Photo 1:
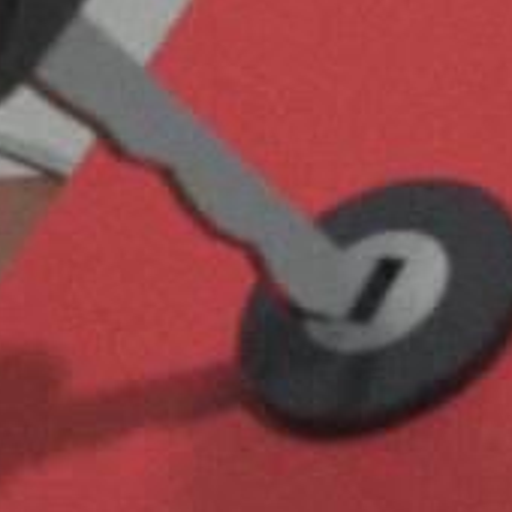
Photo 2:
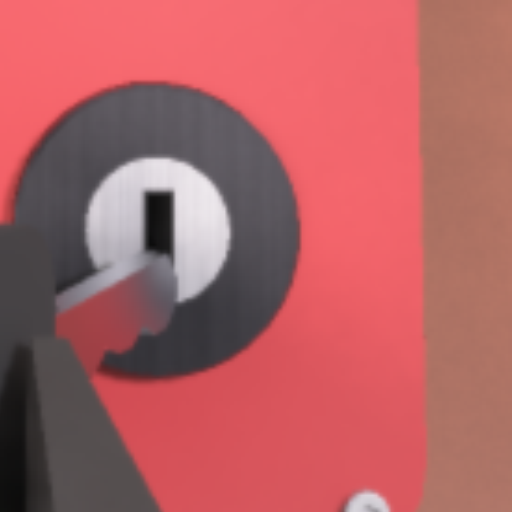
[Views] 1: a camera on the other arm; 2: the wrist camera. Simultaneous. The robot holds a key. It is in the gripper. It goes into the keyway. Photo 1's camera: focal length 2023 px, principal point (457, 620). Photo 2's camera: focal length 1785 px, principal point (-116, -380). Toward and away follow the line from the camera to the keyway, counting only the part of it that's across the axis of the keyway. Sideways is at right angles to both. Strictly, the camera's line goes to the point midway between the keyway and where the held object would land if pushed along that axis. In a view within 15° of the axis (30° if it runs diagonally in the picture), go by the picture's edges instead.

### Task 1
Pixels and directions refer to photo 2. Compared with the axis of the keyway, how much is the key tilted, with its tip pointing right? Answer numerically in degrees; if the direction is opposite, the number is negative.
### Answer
25.9
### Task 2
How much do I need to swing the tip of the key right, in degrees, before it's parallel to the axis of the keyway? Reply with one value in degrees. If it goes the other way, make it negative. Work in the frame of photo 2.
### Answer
-25.9
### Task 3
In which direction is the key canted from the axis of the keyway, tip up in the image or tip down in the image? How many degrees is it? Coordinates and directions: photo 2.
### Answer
1.3° down
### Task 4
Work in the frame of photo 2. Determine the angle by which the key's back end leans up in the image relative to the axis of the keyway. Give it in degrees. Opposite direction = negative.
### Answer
1.3
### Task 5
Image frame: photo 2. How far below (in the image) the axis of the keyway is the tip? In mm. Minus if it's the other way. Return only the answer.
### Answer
4.2
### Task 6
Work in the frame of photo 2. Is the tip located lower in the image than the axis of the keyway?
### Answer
Yes
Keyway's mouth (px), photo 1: (375, 290)
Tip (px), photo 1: (341, 311)
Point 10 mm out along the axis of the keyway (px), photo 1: (323, 205)
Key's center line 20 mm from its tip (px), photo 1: (151, 139)
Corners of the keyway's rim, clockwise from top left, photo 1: (381, 255), (408, 259), (368, 326), (341, 322)
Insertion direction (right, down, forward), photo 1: [0.37, 0.53, 0.76]
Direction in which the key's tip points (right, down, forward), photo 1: [0.69, 0.58, 0.44]
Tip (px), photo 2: (164, 286)
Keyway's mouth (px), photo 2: (157, 230)
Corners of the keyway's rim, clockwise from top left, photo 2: (141, 189), (173, 189), (173, 272), (142, 272)
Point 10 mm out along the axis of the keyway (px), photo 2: (173, 255)
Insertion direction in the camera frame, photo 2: [0.02, 0.13, 0.99]
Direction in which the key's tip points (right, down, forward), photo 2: [0.45, 0.14, 0.88]
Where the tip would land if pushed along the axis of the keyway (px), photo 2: (160, 279)
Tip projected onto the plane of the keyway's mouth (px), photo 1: (353, 331)
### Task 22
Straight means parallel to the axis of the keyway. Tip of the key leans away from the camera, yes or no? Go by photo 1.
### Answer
No
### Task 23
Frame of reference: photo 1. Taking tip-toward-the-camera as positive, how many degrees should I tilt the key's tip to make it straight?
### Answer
-21.5 degrees
